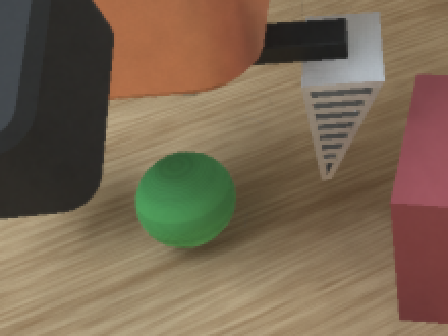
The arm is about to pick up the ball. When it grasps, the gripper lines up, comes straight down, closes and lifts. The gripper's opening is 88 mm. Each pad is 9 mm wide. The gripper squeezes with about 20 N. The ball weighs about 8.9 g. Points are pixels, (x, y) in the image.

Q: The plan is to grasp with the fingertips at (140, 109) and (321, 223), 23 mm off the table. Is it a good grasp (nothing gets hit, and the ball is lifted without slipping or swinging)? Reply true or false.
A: false
